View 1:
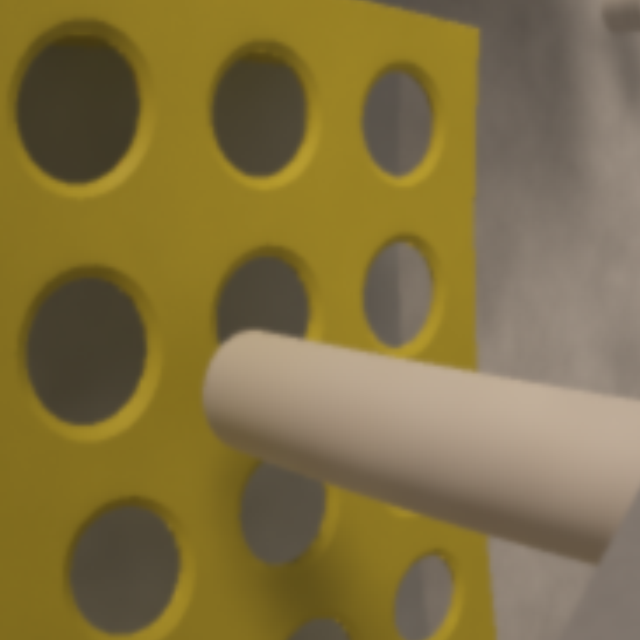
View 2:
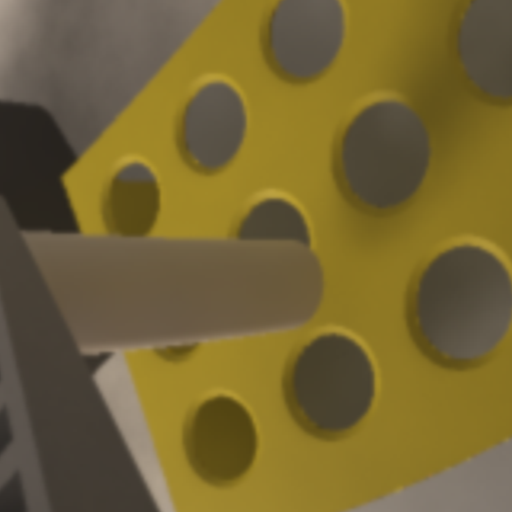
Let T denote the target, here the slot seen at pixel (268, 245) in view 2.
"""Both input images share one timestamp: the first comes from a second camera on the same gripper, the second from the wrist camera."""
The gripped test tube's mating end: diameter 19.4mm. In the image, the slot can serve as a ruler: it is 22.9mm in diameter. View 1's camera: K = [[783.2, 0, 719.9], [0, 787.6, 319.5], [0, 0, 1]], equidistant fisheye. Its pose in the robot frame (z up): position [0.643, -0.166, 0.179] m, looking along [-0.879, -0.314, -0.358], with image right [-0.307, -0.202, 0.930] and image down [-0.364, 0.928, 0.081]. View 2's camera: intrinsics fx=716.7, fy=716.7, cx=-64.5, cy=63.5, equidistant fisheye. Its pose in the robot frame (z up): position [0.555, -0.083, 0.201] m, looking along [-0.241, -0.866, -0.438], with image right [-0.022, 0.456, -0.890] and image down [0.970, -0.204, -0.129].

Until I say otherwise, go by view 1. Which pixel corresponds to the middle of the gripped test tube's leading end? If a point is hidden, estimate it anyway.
(247, 390)

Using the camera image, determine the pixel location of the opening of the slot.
(270, 319)

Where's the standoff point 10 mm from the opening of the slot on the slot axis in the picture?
(302, 324)

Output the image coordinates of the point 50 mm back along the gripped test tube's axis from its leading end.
(487, 454)

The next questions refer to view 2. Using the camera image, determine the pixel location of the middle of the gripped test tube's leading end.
(288, 284)

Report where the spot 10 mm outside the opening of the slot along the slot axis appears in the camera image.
(243, 247)

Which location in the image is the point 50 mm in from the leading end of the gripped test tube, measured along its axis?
(120, 293)

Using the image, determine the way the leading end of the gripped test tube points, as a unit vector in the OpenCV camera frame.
[0.88, 0.17, 0.44]

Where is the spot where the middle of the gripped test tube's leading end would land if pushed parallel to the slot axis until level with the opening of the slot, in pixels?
(318, 280)

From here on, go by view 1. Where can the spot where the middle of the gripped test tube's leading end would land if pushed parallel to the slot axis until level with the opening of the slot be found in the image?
(210, 380)

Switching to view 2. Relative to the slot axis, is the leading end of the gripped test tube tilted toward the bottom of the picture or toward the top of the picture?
down

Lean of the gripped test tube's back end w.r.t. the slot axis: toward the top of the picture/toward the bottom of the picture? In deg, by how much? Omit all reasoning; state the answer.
up, 2 deg

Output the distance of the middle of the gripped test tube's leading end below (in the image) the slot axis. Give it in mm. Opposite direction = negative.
9

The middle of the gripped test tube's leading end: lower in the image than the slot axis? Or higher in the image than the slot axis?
lower

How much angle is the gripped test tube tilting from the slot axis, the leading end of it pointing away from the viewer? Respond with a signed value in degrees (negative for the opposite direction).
1

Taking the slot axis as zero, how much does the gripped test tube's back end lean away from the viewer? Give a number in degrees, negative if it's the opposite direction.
-1

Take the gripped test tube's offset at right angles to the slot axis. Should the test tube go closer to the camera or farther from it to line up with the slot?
Farther
